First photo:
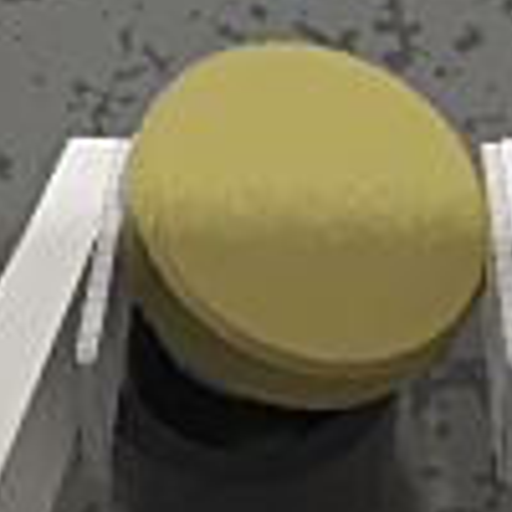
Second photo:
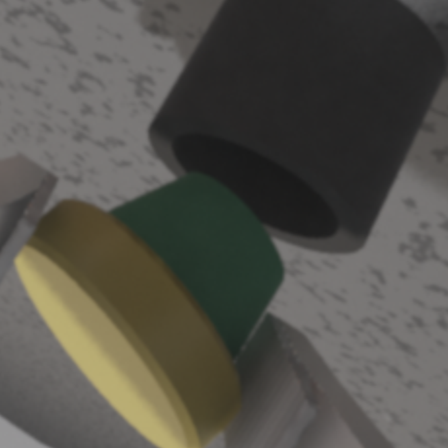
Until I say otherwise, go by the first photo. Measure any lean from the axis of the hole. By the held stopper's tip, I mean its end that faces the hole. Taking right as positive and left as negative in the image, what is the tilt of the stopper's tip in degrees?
-19°

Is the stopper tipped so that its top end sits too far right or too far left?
right

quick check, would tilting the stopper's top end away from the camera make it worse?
no

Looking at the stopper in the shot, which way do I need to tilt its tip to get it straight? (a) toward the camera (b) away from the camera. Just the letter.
a
